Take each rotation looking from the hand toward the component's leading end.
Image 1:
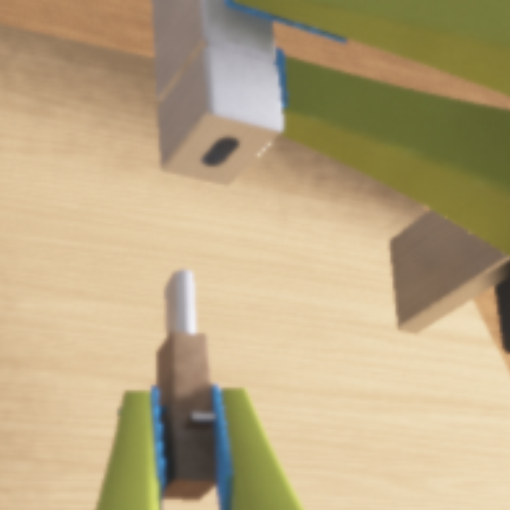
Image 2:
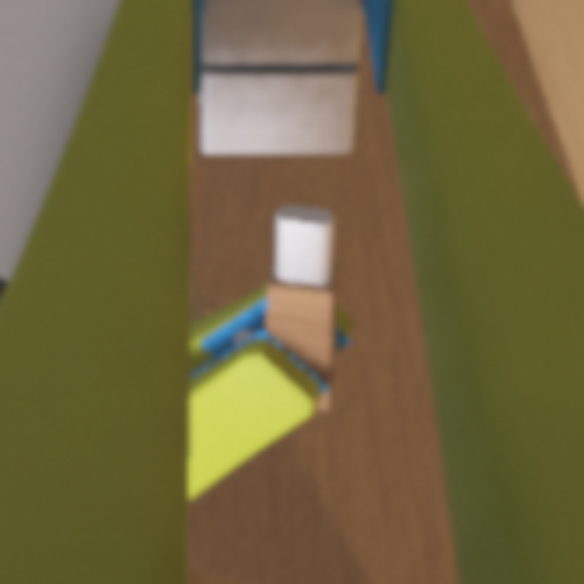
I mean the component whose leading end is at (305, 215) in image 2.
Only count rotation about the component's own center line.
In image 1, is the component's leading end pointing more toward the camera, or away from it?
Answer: away
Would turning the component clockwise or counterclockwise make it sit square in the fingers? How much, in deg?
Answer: 14.2° counterclockwise
